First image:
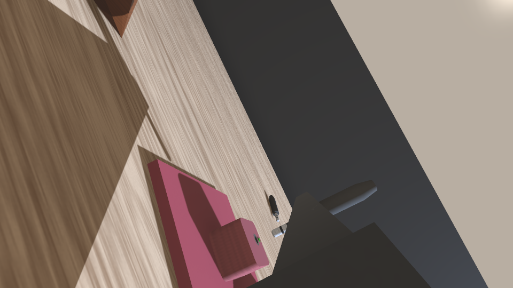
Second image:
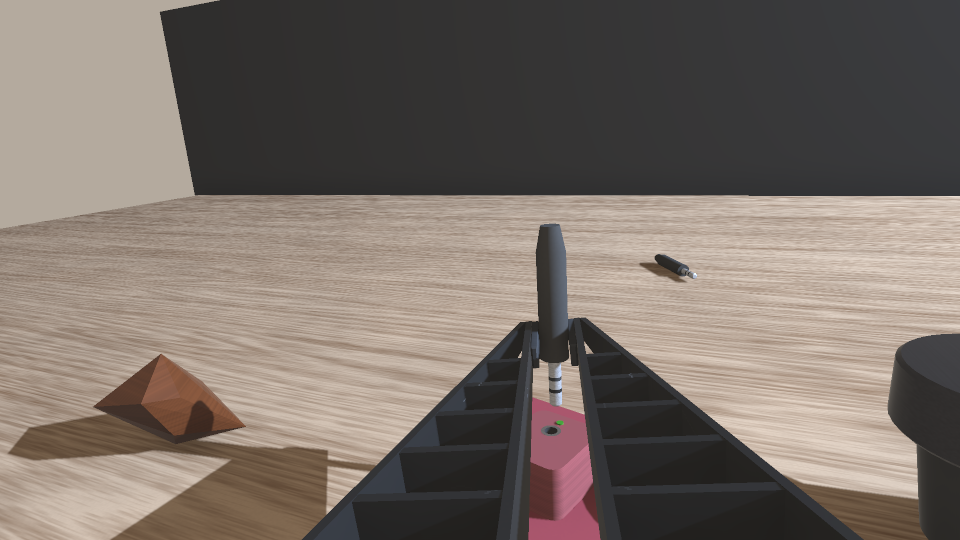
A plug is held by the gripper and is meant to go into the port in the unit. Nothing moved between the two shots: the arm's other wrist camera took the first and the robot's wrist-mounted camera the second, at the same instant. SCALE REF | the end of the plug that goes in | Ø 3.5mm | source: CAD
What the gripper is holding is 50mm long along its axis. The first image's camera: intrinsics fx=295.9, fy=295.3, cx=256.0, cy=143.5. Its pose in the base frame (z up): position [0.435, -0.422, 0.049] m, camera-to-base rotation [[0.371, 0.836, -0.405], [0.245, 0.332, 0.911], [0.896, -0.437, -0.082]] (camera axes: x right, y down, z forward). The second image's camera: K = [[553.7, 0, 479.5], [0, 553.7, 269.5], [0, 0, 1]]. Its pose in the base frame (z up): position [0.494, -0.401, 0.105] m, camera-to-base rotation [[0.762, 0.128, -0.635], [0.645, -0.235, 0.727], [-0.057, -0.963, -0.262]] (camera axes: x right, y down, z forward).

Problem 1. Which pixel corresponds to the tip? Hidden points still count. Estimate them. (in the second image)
(555, 404)

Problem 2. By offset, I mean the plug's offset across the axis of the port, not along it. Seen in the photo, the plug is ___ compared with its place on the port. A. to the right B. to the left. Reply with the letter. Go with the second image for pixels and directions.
A

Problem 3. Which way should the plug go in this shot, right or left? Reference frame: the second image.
It should go left.

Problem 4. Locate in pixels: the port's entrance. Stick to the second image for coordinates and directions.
(551, 430)

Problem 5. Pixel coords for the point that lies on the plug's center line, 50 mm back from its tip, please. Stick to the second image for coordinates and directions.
(549, 226)

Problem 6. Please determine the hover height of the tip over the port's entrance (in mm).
7.6 mm

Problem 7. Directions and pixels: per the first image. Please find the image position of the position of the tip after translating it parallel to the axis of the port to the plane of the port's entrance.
(257, 241)

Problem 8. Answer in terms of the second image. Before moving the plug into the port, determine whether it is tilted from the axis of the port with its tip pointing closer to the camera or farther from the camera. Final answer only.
Closer

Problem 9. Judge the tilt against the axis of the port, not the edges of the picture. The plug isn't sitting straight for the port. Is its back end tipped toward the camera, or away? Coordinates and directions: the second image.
Away

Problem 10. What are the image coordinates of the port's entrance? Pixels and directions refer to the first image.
(256, 239)

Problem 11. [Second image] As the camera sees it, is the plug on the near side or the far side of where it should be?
the far side

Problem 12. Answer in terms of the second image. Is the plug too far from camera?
Yes

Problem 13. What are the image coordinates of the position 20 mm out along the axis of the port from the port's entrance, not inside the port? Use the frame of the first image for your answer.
(296, 221)

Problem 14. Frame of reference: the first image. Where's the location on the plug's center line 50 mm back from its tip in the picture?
(373, 185)

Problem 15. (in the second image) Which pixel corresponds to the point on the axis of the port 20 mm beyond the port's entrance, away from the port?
(549, 365)

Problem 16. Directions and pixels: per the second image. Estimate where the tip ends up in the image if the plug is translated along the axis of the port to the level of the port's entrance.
(556, 428)

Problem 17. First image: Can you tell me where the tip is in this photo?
(272, 234)
